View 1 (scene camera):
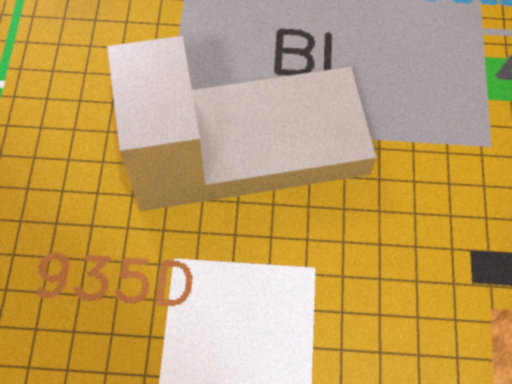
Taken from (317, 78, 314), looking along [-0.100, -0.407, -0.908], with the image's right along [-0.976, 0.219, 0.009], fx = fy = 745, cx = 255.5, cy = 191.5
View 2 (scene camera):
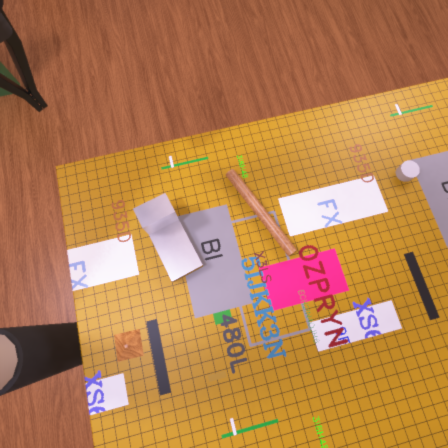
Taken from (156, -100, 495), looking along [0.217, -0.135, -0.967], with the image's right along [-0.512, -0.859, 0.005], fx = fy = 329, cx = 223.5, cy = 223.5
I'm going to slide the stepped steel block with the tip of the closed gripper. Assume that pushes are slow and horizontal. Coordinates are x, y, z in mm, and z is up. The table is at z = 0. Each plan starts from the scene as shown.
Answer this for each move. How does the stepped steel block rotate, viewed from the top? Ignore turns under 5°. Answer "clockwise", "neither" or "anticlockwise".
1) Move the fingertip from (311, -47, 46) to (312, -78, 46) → clockwise
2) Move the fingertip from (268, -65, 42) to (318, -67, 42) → clockwise
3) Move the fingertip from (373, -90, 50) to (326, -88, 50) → neither
